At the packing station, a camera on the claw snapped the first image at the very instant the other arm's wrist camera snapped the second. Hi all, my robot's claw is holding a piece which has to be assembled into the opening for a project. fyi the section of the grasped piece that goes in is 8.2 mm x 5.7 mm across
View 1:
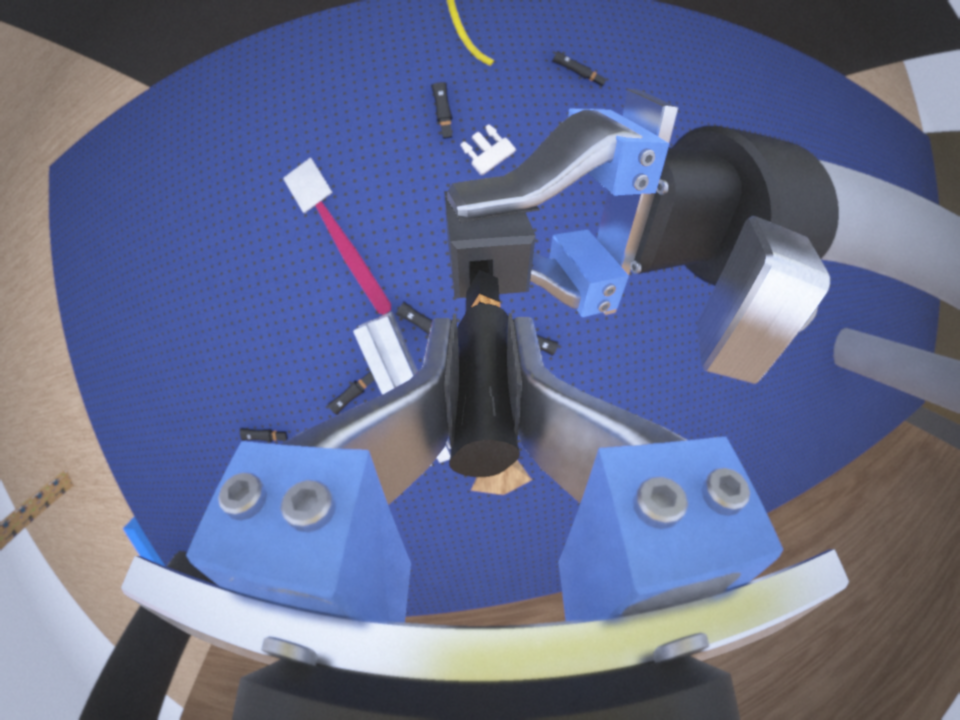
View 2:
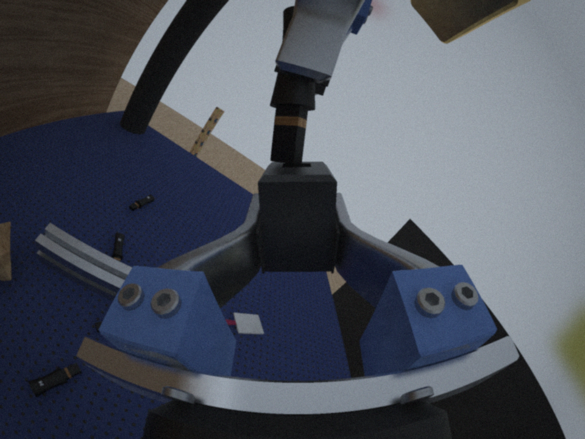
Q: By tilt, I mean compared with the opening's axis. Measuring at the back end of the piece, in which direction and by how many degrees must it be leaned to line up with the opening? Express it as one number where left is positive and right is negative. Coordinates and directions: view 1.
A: -6°

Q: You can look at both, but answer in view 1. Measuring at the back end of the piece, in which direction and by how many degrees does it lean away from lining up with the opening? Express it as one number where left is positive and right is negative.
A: +6°

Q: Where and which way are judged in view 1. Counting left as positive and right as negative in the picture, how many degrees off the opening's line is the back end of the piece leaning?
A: 6°

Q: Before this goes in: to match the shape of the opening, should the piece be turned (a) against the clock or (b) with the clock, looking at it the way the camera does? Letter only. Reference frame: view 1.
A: a

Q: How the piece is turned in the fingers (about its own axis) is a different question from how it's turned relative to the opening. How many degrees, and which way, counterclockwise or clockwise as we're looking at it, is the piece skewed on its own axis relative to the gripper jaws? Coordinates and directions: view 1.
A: 28 degrees clockwise

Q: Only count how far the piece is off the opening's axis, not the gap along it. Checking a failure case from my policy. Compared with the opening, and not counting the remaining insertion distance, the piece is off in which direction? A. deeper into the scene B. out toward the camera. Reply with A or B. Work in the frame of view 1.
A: A

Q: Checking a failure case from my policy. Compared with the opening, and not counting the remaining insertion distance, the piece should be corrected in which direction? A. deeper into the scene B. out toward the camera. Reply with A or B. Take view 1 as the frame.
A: B

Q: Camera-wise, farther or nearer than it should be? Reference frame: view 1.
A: Farther

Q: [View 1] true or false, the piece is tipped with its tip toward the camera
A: false

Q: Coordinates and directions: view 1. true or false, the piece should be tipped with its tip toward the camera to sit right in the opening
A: true

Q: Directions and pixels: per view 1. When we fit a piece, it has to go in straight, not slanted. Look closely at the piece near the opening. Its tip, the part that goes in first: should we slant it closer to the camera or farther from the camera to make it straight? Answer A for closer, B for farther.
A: A
